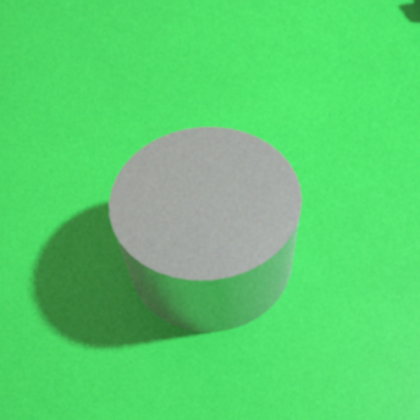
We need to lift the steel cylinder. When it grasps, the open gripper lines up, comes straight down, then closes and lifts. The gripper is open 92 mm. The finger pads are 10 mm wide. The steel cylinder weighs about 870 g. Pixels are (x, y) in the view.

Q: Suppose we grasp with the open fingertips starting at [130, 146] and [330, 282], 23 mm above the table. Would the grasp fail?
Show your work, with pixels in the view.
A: Way in: clear.
The fingers overlap it by 15 mm from their tips.
Width at the pads: 61 mm
Once gripped, the pads press on it about 5° from head-on.
Weight: about 870 g
Center of mass: [208, 228], 7 mm horizontally from the middle of where it's gripped
The pads can hold that.
Answer: No
